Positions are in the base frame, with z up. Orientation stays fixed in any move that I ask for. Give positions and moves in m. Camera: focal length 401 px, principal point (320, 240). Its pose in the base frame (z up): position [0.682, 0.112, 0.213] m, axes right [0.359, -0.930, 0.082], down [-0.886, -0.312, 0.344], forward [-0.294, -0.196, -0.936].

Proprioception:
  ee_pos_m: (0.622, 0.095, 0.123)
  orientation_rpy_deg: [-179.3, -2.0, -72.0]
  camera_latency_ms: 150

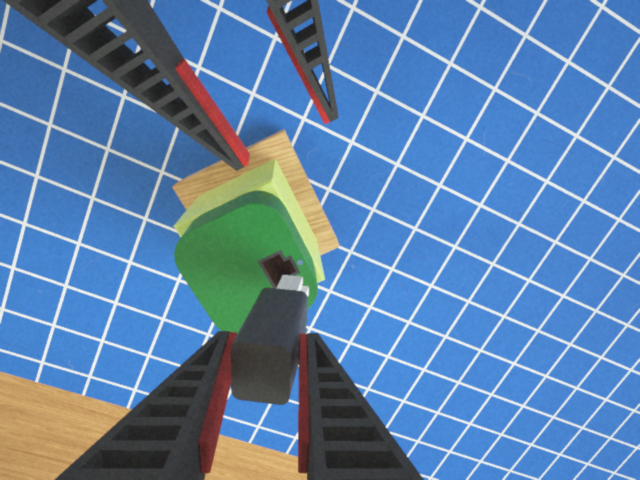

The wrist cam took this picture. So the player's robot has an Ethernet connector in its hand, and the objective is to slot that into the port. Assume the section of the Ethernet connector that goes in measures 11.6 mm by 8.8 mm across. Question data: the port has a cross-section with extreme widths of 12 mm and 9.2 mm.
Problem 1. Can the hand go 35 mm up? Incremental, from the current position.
(0.000, 0.000, 0.035)
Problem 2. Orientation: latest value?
[-179.3, -2.0, -72.0]
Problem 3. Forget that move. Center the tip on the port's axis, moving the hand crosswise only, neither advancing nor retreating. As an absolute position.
(0.623, 0.100, 0.123)
